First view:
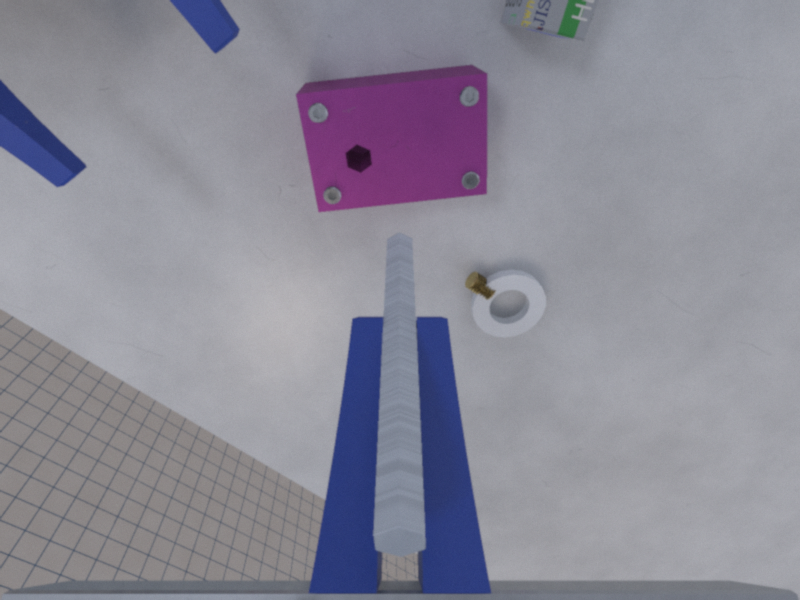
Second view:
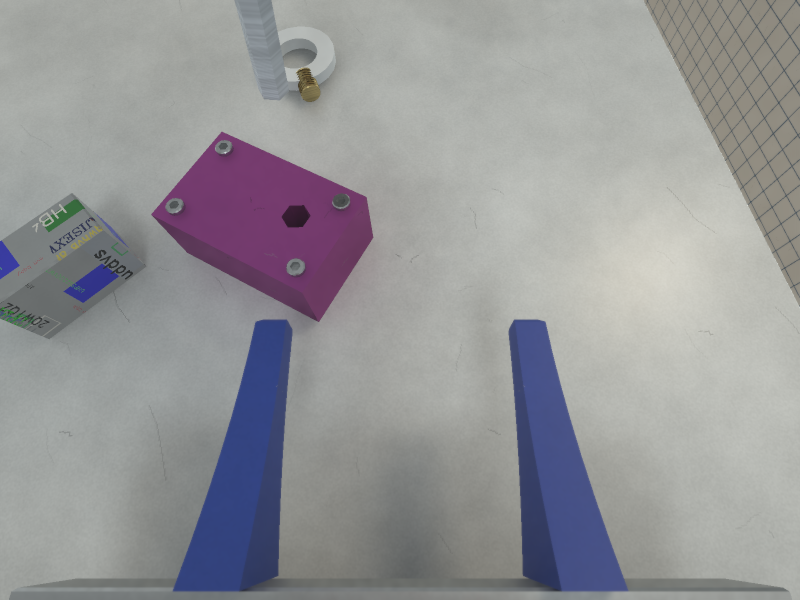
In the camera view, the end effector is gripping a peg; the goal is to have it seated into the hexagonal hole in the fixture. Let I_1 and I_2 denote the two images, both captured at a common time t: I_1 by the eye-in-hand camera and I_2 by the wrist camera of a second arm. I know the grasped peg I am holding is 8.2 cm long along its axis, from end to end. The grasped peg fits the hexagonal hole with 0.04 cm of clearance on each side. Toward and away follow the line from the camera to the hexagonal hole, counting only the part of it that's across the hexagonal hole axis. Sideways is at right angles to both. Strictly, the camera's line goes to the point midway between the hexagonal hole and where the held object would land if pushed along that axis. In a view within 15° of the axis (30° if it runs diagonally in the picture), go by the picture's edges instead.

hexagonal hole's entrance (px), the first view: x=358, y=158
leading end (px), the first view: x=399, y=244
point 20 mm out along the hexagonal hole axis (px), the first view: x=357, y=178
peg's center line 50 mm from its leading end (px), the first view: x=399, y=374
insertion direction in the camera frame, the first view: [-0.05, -0.52, 0.85]
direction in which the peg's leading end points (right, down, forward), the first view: [0.00, -0.58, 0.81]
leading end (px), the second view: x=274, y=90
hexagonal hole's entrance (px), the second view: x=296, y=216
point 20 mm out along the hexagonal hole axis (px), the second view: x=277, y=174
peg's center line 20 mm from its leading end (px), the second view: x=256, y=15
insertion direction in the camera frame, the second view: [0.03, 0.37, 0.93]
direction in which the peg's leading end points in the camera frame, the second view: [-0.05, 0.40, 0.91]
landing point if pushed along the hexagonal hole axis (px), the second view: x=299, y=163
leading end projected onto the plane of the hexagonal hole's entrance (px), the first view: x=395, y=206
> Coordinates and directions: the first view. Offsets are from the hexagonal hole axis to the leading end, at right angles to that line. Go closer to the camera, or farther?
Closer.
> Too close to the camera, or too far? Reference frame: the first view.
Too far.
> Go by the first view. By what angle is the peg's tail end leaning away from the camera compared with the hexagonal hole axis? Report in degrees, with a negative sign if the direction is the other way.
4
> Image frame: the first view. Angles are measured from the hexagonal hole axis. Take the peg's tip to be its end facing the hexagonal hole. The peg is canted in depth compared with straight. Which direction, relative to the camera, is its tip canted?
Toward the camera
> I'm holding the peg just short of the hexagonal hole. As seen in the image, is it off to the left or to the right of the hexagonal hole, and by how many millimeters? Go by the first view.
To the right, 10.8 mm
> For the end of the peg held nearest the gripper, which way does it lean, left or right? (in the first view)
left
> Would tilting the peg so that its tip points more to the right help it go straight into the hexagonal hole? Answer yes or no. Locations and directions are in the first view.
no
